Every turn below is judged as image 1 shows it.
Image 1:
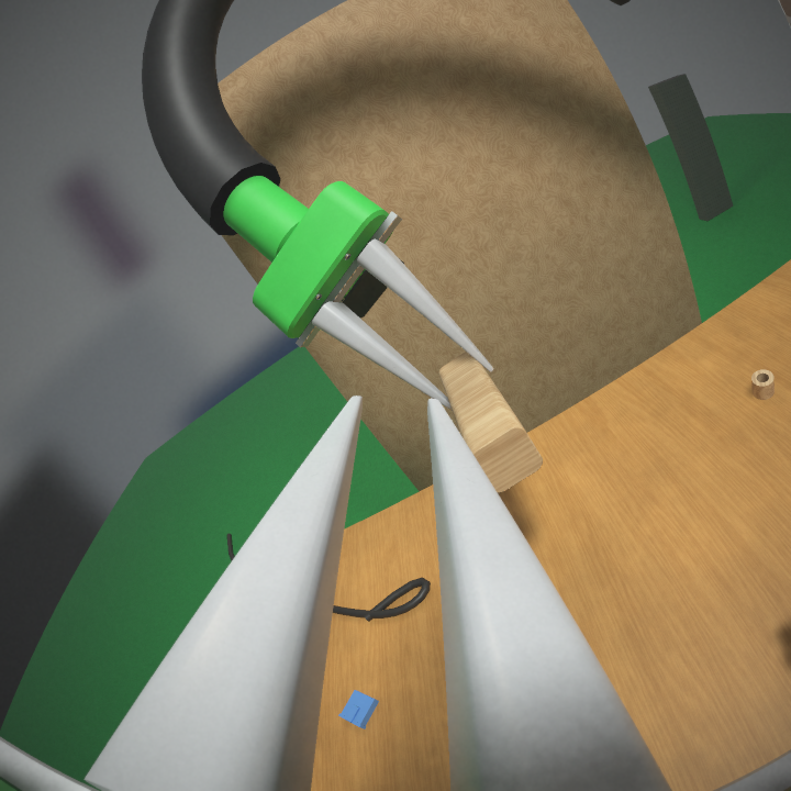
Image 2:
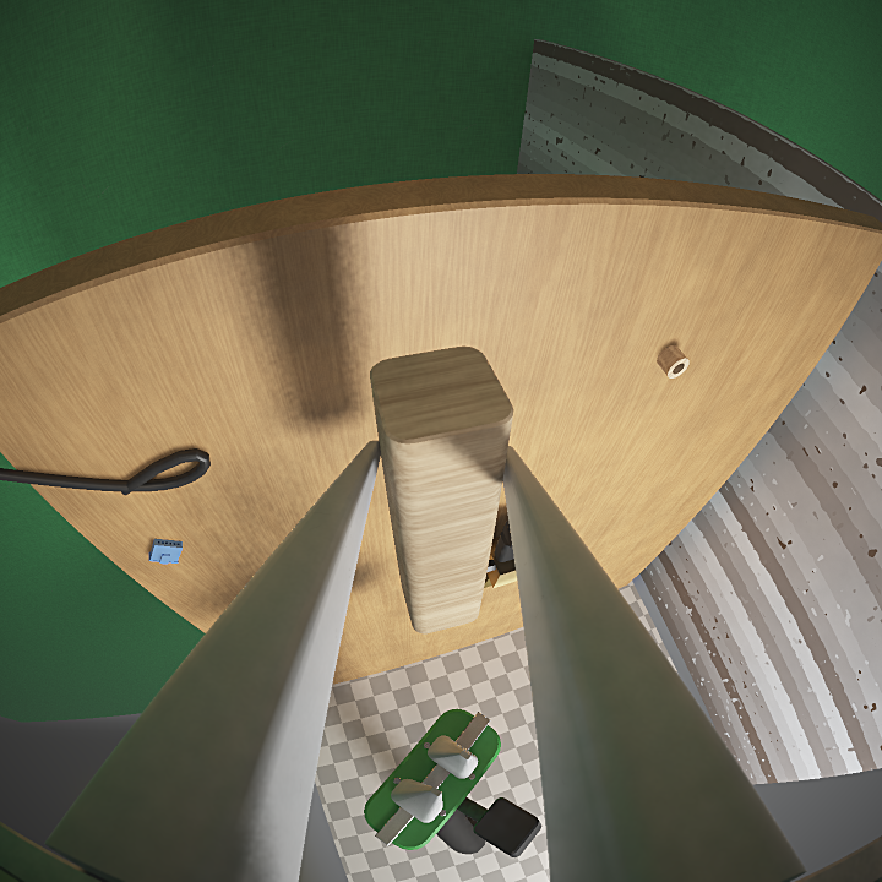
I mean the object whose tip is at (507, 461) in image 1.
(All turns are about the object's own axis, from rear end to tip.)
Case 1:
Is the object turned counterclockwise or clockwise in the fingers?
Clockwise

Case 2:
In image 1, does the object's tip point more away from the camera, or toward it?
Toward
